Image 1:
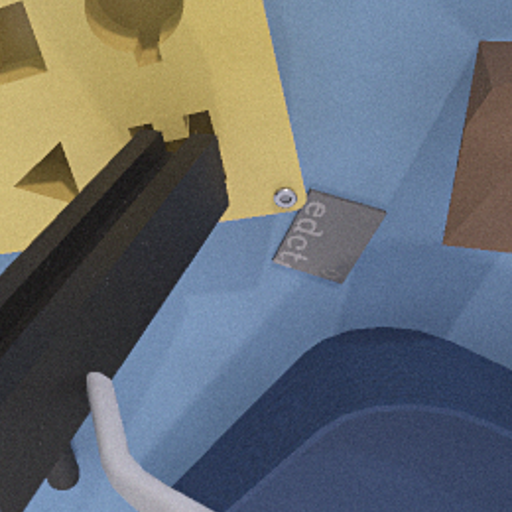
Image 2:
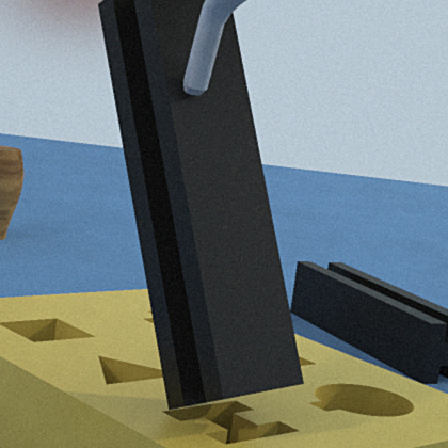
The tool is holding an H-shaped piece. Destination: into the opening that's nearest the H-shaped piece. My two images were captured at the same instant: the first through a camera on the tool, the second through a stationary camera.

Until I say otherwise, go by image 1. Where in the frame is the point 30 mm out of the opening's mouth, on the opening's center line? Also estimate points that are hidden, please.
(174, 206)
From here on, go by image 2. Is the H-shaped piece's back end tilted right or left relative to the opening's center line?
left
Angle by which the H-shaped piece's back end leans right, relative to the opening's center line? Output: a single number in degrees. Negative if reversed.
-18
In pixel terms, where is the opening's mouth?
(230, 421)
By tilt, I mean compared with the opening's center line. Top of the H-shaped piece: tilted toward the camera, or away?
Away
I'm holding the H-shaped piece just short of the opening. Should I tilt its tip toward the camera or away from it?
Away from the camera.
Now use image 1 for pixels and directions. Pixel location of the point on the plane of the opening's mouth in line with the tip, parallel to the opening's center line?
(184, 155)
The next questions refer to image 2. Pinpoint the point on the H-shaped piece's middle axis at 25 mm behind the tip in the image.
(216, 292)
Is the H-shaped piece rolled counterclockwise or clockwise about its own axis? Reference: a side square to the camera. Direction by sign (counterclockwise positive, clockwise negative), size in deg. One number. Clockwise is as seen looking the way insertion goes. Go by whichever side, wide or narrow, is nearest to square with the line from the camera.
35
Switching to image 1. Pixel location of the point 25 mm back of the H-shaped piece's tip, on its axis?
(142, 217)
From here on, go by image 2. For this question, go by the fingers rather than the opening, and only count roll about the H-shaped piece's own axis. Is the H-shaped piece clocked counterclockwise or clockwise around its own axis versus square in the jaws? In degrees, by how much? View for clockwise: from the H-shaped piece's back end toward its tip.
23° counterclockwise
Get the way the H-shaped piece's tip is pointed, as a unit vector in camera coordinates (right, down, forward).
[0.19, 0.97, -0.14]
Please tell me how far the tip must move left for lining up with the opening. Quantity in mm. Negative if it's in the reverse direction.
0.5
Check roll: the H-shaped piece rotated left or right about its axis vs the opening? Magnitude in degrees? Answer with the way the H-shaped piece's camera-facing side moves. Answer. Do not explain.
5° left
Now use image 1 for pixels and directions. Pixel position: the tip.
(184, 166)
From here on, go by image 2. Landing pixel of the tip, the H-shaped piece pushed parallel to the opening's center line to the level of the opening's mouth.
(232, 424)
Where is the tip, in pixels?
(235, 397)
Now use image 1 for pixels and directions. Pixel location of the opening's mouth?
(177, 154)
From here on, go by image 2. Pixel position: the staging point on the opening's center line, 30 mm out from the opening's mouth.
(247, 298)
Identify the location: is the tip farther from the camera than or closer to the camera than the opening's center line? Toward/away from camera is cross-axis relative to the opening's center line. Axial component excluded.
closer
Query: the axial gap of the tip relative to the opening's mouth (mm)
6.7
